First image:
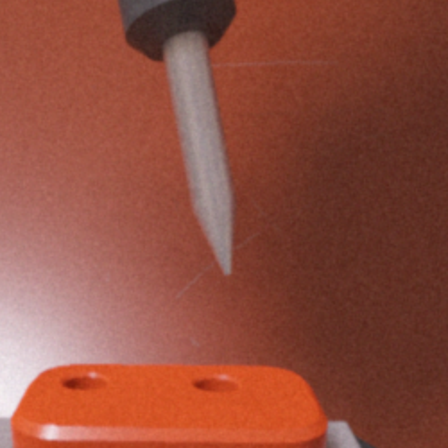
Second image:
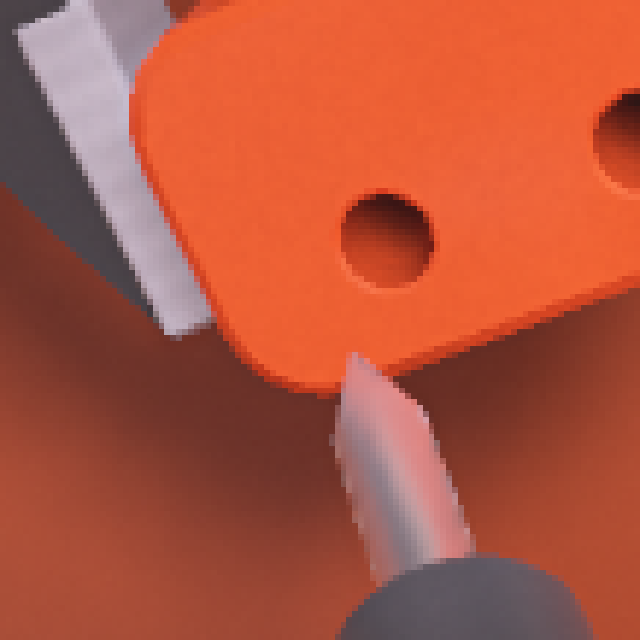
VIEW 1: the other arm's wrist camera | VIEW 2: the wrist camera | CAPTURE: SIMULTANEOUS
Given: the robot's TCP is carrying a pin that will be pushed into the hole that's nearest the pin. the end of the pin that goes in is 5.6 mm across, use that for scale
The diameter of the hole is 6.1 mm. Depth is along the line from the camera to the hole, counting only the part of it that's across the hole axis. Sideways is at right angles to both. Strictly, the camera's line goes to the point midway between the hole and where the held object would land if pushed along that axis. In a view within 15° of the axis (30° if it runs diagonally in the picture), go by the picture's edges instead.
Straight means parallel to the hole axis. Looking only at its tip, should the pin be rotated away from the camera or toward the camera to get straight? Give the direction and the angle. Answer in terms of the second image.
Away from the camera, 2°

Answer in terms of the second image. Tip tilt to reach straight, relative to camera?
2° away from the camera.

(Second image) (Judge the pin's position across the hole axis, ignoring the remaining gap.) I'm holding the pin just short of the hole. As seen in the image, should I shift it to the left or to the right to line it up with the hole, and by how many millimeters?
To the left, 1.4 mm

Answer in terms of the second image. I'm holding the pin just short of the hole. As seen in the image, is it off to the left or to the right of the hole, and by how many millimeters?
To the right, 1.4 mm

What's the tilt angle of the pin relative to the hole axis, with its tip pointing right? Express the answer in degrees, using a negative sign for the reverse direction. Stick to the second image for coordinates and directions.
-22

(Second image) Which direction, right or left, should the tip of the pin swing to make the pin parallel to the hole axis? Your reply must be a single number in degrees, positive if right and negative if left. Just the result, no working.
22

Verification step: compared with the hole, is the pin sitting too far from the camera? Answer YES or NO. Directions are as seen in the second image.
YES

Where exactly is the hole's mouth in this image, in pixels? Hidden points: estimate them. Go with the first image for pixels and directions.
(216,383)

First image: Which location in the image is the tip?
(228,274)

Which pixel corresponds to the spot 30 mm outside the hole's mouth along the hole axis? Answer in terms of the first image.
(228,134)

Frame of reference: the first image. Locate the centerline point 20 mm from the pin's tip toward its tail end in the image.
(197,111)

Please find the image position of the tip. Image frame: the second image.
(355,359)

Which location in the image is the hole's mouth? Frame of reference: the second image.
(385,243)

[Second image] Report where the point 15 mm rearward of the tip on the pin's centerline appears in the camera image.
(403,501)

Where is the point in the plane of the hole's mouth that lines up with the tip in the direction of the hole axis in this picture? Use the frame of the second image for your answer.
(389,286)

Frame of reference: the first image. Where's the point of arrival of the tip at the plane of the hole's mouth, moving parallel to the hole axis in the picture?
(222,376)
